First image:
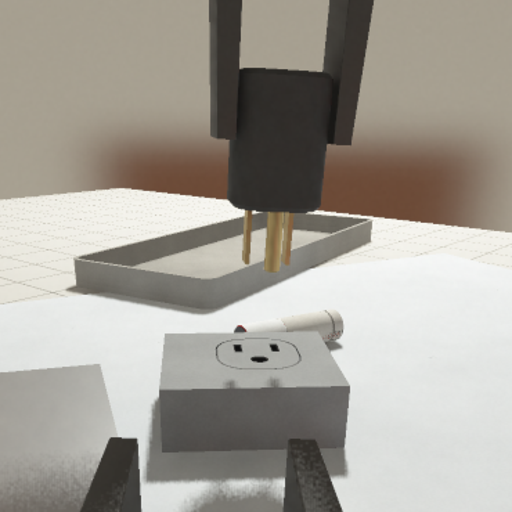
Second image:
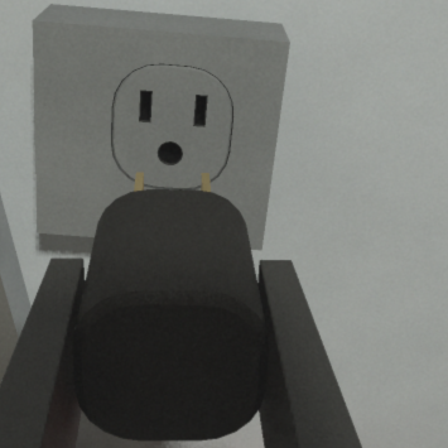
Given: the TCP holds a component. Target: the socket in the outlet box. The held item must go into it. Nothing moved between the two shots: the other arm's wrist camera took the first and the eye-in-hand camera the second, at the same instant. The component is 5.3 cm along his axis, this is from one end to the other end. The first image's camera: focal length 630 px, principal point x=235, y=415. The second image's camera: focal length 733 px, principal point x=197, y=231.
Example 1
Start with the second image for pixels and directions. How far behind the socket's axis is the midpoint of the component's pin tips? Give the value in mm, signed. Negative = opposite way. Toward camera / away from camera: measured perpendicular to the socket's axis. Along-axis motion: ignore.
6
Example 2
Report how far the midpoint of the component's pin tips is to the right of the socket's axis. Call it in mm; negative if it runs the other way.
2
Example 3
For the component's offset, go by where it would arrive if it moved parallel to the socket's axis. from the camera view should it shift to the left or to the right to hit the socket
to the left
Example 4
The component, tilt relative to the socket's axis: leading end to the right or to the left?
Left
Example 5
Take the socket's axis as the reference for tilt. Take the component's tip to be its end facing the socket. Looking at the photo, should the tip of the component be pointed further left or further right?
It should be pointed further right.
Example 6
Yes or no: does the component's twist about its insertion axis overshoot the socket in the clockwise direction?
No
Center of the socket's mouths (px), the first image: x=257, y=353
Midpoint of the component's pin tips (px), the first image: x=268, y=266
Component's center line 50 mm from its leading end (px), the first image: x=281, y=84
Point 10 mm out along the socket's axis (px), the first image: x=258, y=324
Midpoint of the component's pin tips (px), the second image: x=172, y=209
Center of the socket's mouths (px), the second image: x=171, y=129
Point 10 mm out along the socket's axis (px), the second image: x=169, y=144
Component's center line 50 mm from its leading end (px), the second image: x=170, y=362
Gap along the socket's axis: 30 mm
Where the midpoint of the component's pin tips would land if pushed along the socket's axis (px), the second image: x=178, y=155
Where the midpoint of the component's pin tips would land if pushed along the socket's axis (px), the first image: x=265, y=359
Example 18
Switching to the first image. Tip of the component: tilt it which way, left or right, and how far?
2.4° to the right
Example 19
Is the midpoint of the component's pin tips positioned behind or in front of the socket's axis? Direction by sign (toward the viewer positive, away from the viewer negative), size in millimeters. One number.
6
